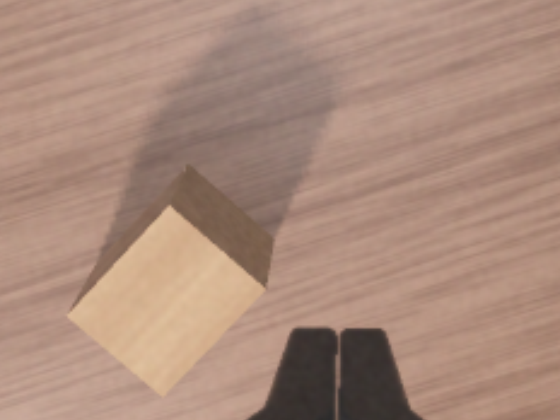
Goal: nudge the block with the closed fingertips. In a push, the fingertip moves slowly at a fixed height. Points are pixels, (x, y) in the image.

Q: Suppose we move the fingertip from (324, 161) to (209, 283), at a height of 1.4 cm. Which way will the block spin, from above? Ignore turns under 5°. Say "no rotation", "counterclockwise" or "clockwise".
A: clockwise
